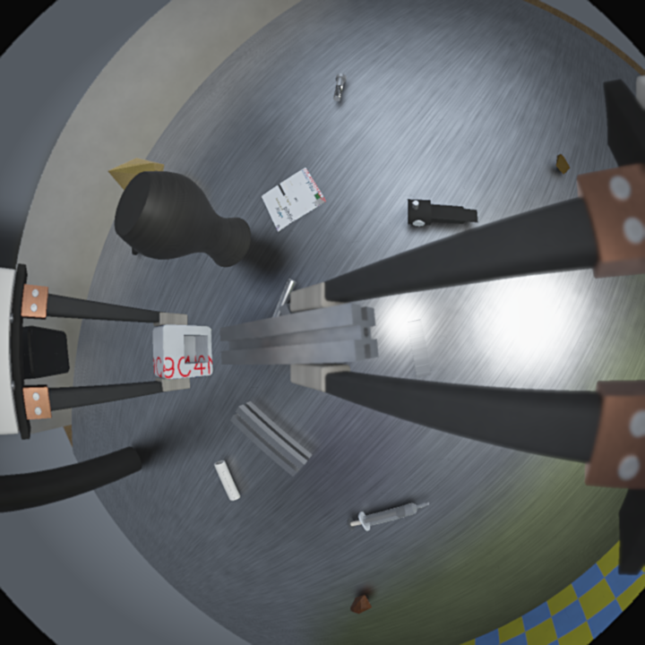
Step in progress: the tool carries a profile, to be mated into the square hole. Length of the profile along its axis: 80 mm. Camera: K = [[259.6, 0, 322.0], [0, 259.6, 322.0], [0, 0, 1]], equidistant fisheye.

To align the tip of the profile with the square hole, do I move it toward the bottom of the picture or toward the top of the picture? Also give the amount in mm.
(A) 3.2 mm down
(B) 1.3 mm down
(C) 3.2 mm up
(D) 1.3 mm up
B
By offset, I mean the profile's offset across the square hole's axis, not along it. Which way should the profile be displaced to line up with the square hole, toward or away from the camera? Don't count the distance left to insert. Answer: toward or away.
away
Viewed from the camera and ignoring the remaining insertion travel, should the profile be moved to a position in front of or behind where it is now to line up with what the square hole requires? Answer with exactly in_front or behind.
behind
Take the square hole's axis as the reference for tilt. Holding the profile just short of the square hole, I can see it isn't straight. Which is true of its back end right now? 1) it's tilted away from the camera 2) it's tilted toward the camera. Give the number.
2
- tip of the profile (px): [235, 345]
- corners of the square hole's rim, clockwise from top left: [183, 334], [207, 334], [208, 362], [184, 364]
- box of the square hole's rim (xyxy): [183, 334, 208, 364]
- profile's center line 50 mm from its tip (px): [303, 339]
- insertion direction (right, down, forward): [-0.84, 0.09, 0.53]
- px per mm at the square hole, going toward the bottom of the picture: 1.4
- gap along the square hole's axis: 54.8 mm
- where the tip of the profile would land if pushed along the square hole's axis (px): [189, 347]
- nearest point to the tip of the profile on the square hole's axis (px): [243, 347]
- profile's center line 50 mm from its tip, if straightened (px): [306, 342]
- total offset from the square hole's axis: 5.9 mm
